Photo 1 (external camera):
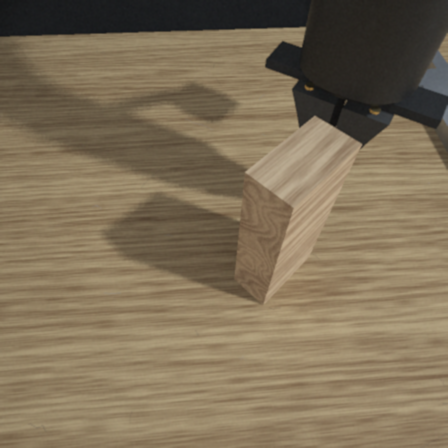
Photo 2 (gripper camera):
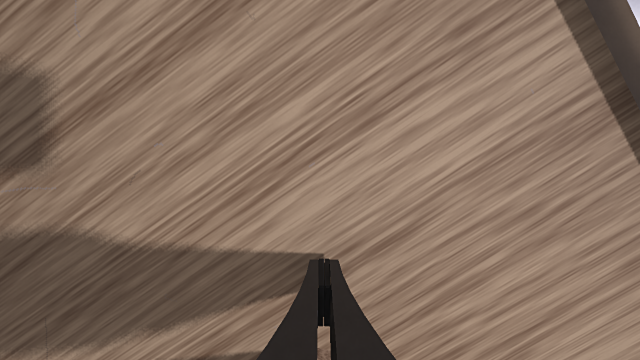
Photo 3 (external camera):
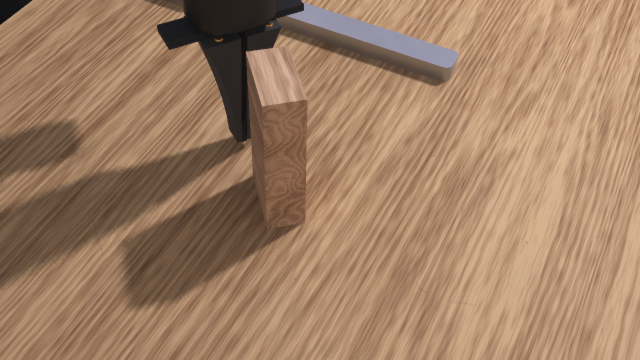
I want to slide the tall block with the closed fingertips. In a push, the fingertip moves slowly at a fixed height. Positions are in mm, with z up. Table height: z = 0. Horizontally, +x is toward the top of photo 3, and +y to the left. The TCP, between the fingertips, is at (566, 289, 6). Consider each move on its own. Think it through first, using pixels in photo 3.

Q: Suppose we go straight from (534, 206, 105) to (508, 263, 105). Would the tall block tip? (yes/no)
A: Center of mass: (277, 141)
Path: (362, 60) to (268, 86)
The push is 105 mm up, and the edge of the base is 13 mm past the center of mass.
Tipping takes table friction over about 0.1, and most tables have more.
Answer: yes

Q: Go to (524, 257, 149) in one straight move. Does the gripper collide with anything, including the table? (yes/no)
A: Path of the gripper's tip: (240, 135) to (278, 7)
Height above the table: 6 mm to 149 mm
After 76 mm, a finger hits the tall block at (248, 51).
Answer: yes
